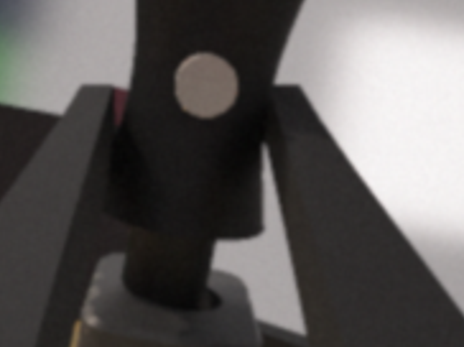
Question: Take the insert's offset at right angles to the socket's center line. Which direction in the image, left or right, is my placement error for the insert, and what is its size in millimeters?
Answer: Left, 3 mm

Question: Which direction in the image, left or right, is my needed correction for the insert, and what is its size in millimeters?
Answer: Right, 3 mm

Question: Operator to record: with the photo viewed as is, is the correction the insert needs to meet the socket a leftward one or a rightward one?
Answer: Rightward
